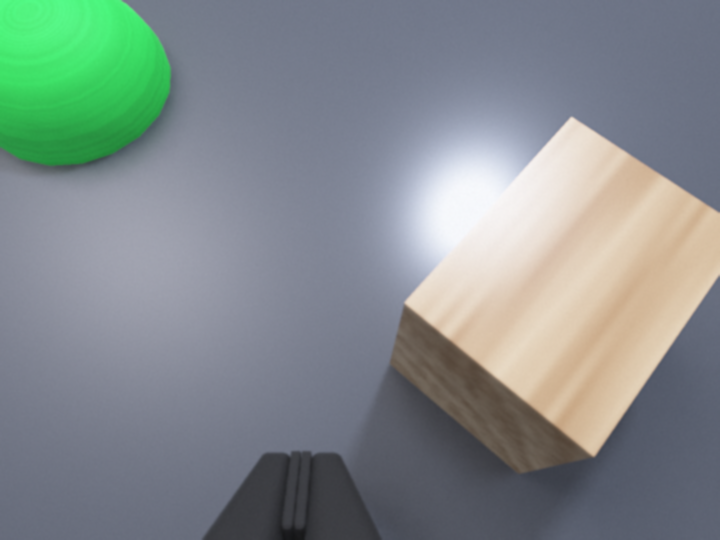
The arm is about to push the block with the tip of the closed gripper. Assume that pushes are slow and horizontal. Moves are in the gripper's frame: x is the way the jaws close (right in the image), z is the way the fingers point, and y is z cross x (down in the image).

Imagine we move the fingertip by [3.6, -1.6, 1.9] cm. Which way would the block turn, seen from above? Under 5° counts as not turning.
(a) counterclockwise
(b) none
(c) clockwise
b

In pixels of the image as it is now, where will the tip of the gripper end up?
[470, 356]

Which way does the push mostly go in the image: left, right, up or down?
right

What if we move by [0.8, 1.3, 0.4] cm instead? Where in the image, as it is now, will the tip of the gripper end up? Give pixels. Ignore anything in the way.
[343, 503]

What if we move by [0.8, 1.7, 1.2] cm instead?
[344, 487]

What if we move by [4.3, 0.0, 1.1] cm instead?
[504, 439]

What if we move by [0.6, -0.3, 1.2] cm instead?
[333, 423]

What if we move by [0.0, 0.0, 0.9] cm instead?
[306, 444]

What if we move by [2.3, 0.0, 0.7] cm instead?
[415, 453]

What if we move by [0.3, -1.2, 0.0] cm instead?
[318, 432]
